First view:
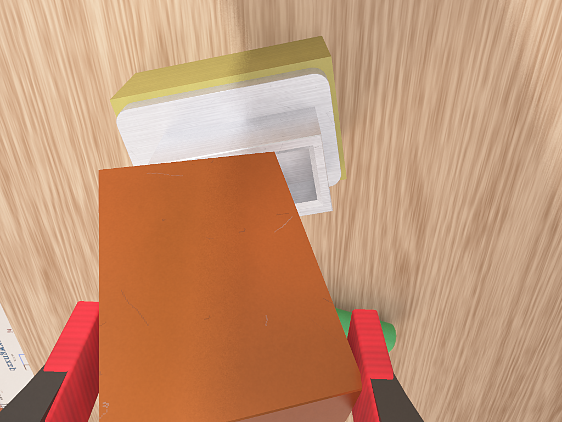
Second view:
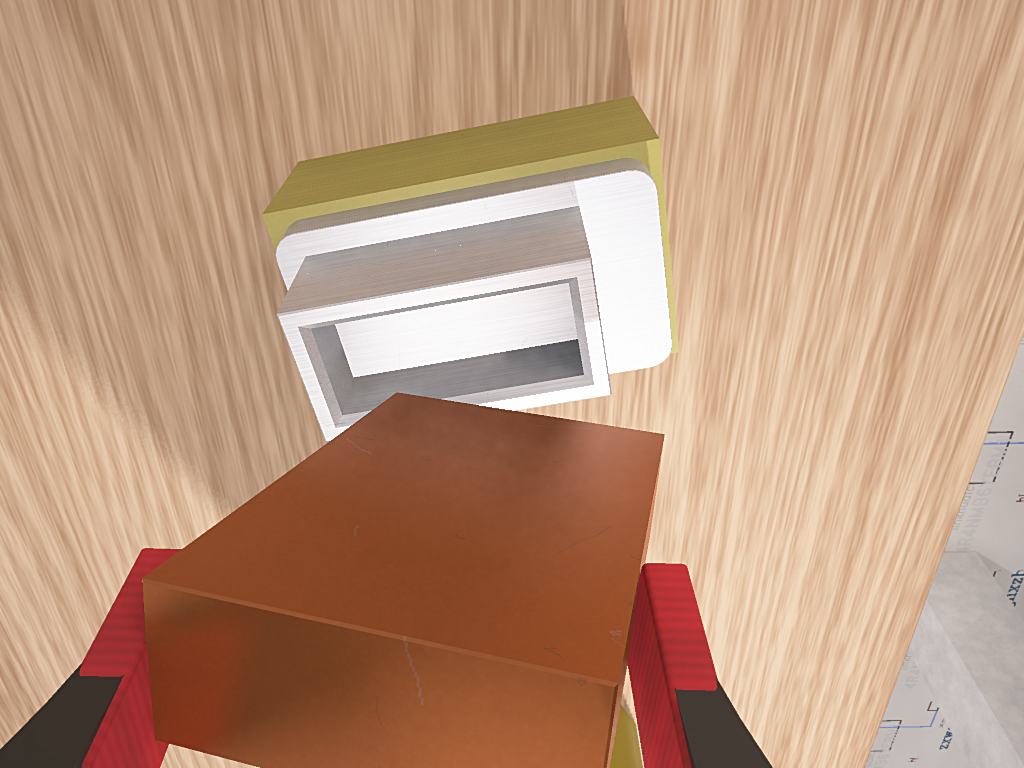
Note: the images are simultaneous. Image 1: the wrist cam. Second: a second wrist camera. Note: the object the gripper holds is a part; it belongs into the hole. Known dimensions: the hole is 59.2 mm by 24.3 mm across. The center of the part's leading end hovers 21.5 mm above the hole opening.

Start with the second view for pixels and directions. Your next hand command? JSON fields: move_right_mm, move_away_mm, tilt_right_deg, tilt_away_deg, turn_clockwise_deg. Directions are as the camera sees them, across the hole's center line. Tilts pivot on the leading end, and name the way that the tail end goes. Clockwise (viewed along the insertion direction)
{"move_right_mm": -16.7, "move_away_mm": -13.7, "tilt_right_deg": 15, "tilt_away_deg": 16, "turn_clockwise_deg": -14}
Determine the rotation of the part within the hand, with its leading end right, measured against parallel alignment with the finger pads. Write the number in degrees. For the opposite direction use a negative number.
15.1
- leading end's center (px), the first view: (192, 184)
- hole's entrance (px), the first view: (242, 189)
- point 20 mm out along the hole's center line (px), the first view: (239, 215)
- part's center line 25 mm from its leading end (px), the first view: (202, 238)
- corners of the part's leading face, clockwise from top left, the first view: (98, 169), (274, 150), (269, 197), (112, 217)
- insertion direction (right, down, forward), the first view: [-0.01, -0.53, 0.85]
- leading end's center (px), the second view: (521, 463)
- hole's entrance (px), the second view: (449, 356)
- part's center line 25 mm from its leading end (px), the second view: (492, 509)
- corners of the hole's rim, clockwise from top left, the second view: (309, 332), (569, 286), (584, 379), (341, 420)
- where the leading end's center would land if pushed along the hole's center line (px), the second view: (519, 408)
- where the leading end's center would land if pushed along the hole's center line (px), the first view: (200, 158)
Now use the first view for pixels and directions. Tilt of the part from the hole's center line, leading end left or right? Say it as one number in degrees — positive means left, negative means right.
18.0
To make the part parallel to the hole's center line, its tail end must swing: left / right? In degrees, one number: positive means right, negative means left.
-18.0
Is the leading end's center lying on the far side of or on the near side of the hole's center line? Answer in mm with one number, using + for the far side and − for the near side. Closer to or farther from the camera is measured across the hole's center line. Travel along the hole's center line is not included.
-9.9
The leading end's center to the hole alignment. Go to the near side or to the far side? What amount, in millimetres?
9.9 mm to the far side
